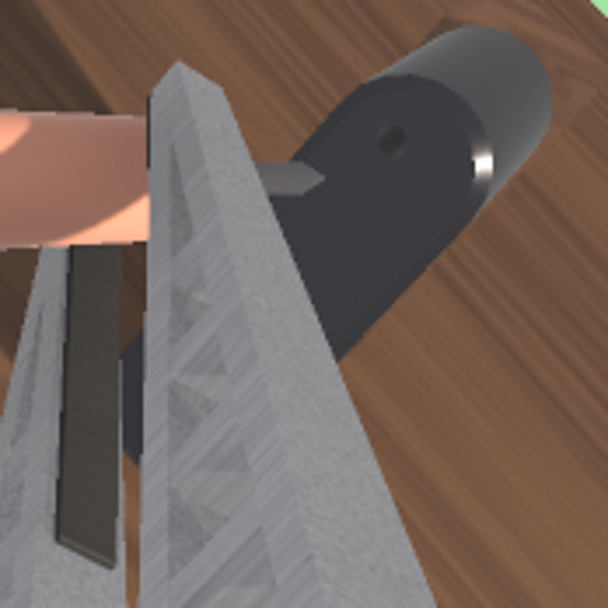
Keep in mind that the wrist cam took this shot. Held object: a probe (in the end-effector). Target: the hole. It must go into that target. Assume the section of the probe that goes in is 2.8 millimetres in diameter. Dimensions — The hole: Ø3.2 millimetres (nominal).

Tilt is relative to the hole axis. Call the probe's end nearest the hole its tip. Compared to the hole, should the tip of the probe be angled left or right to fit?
Left.
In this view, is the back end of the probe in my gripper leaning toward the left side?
Yes
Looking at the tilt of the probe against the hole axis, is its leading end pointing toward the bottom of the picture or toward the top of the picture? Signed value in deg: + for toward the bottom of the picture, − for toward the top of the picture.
10.6
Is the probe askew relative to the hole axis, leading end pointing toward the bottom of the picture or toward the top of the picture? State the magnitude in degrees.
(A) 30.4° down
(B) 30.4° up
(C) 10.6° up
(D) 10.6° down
D
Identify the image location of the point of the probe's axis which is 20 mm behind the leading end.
(202, 178)
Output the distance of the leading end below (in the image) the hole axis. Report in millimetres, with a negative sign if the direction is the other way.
0.3
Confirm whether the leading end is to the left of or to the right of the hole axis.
left
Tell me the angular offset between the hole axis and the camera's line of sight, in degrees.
18.0
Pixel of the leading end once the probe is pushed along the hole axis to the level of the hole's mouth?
(370, 142)
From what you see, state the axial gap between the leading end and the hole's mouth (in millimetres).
17.2
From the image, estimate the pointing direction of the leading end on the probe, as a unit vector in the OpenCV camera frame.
[0.53, -0.05, 0.85]
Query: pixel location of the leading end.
(322, 178)
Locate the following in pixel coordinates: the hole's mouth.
(392, 140)
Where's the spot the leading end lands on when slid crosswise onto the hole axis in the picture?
(346, 176)
